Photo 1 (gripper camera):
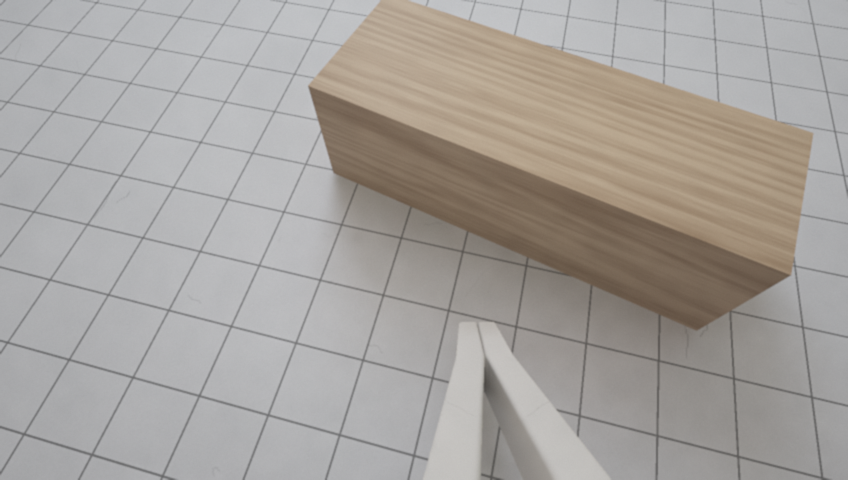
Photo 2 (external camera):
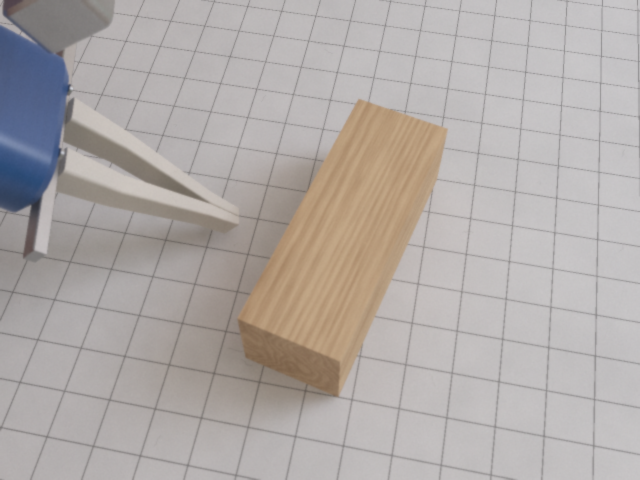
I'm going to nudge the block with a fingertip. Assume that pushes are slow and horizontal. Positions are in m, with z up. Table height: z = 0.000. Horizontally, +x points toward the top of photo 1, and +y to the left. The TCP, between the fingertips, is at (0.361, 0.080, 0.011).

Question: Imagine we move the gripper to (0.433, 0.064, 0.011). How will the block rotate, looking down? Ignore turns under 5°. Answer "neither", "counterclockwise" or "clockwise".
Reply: clockwise
